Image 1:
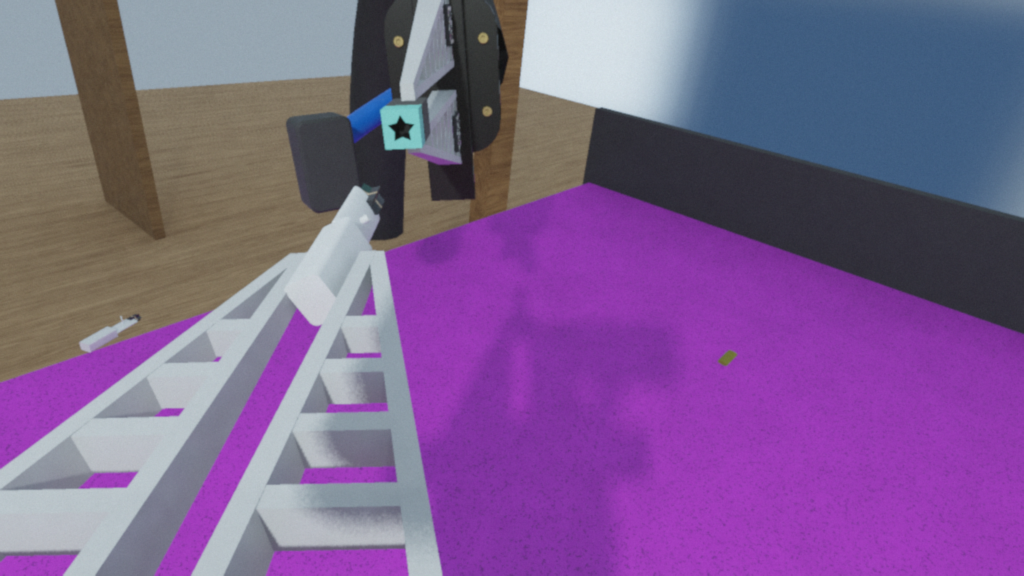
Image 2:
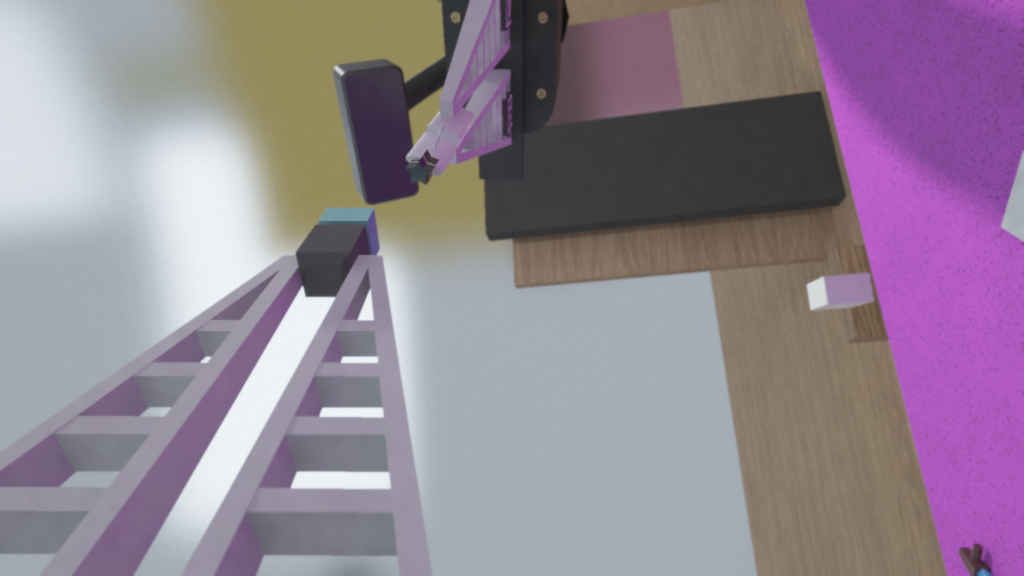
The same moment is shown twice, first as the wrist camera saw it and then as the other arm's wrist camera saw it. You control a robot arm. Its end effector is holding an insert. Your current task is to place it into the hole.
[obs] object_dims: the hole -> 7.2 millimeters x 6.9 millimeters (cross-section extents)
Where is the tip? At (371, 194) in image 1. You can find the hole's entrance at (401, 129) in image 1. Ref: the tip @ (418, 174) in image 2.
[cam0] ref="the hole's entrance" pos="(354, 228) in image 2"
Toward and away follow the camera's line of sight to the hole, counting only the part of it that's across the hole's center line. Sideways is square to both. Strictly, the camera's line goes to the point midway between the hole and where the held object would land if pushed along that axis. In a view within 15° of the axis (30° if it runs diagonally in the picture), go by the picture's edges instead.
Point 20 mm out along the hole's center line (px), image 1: (389, 144)
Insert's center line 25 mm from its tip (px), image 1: (348, 238)
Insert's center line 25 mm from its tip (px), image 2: (439, 142)
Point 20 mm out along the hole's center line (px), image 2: (372, 196)
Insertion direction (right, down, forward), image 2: [-0.01, 0.52, -0.86]
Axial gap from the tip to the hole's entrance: 19.5 mm
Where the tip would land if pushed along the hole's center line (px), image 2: (405, 203)
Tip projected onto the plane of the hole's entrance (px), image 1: (385, 175)
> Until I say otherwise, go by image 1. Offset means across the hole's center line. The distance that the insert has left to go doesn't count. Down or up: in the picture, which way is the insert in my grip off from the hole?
down
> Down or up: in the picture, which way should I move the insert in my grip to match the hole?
up
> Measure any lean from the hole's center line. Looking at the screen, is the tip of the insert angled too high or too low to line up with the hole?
Too high
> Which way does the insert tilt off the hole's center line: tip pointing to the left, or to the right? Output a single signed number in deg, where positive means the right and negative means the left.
1
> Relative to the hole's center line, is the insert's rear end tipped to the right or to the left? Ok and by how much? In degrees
1° left
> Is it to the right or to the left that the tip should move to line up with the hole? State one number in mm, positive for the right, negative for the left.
5.8
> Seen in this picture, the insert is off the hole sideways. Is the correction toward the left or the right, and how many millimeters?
Toward the right, 5.8 mm
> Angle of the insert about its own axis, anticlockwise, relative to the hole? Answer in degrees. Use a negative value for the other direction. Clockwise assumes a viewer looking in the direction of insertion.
25
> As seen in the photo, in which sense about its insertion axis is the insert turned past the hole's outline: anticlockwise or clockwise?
anticlockwise
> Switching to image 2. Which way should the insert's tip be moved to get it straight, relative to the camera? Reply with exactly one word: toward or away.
toward
